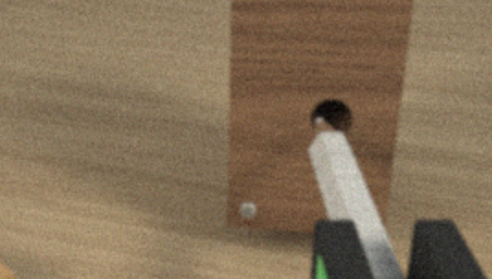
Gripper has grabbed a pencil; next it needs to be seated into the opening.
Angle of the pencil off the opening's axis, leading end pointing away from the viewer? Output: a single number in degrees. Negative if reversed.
0
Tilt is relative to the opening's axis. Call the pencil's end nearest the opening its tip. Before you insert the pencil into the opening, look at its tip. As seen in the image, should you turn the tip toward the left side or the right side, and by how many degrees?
The right side, 9 degrees
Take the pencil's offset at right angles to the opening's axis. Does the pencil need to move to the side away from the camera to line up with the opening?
Yes
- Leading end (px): [319, 119]
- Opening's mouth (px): [331, 119]
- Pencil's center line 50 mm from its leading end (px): [354, 217]
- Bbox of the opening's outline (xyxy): [309, 98, 353, 139]
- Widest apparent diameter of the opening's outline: 43 px
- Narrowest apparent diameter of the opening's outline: 40 px
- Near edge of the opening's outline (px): [332, 98]
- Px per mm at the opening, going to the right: 4.3
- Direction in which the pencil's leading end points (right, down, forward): [0.00, -0.49, 0.87]
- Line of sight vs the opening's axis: 20 degrees
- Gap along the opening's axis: 3.8 mm
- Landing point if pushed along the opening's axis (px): [319, 114]
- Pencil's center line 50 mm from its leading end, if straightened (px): [312, 217]
